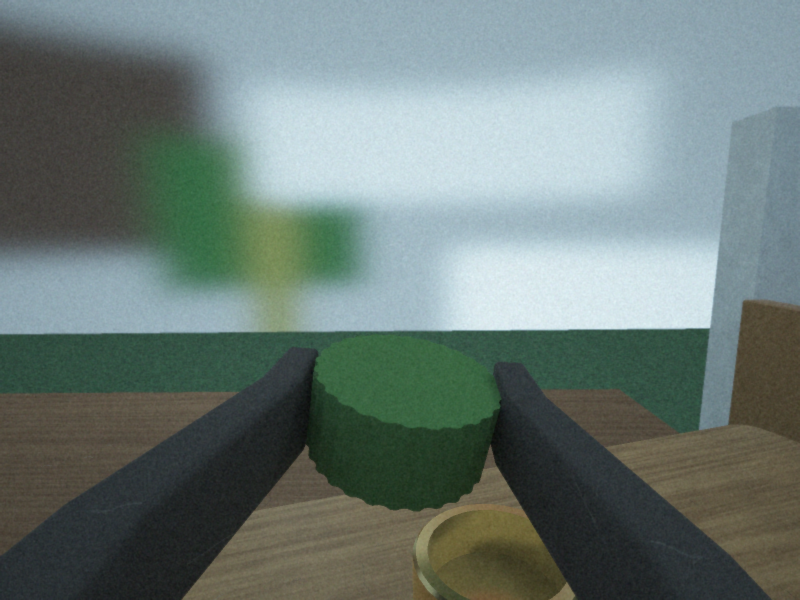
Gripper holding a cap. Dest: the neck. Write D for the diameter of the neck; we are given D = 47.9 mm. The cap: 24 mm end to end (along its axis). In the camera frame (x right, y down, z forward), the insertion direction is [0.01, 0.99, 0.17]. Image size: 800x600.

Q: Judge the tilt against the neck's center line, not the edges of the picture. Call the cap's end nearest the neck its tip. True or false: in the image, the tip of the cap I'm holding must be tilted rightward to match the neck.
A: True
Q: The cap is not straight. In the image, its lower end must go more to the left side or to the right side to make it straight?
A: right
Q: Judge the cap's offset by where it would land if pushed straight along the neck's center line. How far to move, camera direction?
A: 9 mm toward the camera.
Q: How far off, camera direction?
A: 9 mm too far from the camera.
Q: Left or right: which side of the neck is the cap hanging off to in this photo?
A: left
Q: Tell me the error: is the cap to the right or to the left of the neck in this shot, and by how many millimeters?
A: To the left, 29 millimeters
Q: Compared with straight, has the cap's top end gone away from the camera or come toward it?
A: Toward
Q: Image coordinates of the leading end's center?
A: x=396, y=443
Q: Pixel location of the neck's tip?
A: x=496, y=551
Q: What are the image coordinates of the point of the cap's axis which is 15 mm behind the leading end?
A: x=404, y=400
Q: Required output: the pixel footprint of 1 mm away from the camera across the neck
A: 2.5
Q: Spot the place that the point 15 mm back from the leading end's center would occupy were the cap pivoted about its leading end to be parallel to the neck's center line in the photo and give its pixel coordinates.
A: x=395, y=395
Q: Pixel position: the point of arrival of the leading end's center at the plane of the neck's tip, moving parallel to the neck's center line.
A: x=397, y=526
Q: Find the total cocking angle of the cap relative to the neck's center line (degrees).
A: 14
